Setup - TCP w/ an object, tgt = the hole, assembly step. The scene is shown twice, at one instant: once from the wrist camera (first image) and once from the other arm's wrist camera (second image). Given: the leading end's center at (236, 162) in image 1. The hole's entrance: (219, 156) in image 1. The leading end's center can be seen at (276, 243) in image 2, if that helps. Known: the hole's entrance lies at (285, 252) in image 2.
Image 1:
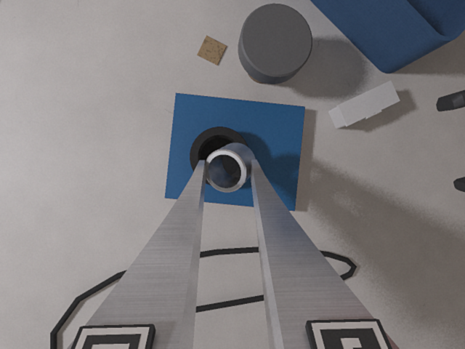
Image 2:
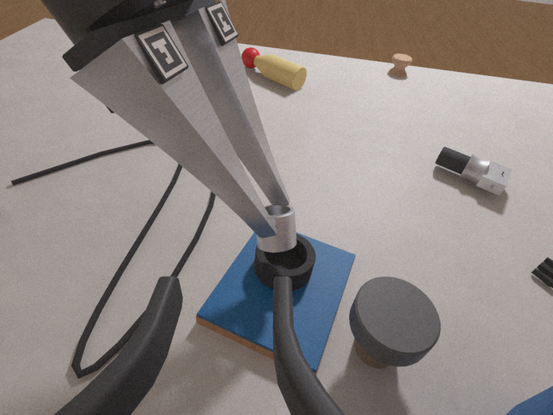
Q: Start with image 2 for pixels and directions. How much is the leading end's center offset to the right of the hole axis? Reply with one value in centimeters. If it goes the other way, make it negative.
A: -0.60
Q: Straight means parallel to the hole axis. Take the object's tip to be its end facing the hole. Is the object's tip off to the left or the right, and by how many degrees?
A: The right, 13°
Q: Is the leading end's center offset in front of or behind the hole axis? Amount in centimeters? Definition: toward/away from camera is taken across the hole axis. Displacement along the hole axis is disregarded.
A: in front, 0.91 cm
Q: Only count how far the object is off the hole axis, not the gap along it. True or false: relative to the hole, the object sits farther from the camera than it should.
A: False
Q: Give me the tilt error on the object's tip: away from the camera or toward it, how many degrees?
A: Toward the camera, 22°
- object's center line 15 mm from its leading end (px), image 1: (227, 168)
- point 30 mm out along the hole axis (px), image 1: (218, 152)
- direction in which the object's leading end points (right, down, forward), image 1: [0.31, -0.26, 0.91]
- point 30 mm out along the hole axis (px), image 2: (292, 216)
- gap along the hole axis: 1.56 cm
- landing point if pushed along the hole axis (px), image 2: (274, 261)
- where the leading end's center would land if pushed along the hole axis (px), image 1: (235, 163)
